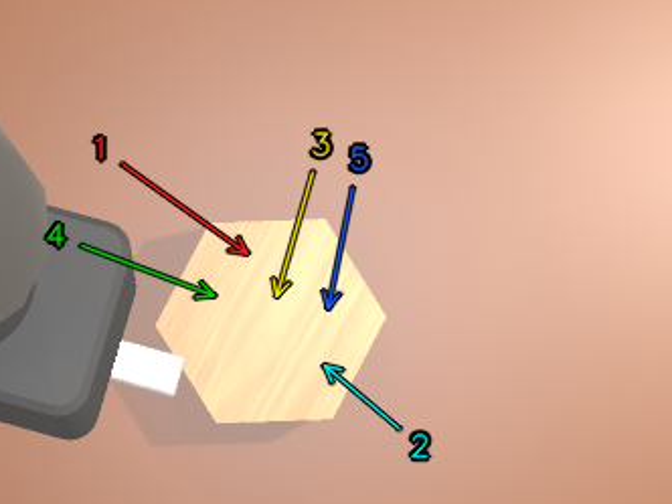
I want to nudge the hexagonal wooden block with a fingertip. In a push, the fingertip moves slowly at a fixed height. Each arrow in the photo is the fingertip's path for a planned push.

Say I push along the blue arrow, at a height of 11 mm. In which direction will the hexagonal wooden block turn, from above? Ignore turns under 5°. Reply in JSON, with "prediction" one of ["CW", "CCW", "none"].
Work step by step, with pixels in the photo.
The push goes from (352, 187) to (328, 308).
In the photo, it goes mostly down.
The center of mass is at (272, 319).
The push's line passes right of the center of mass.
Pushing down, right of the center of mass, turns it clockwise.
Answer: {"prediction": "CW"}
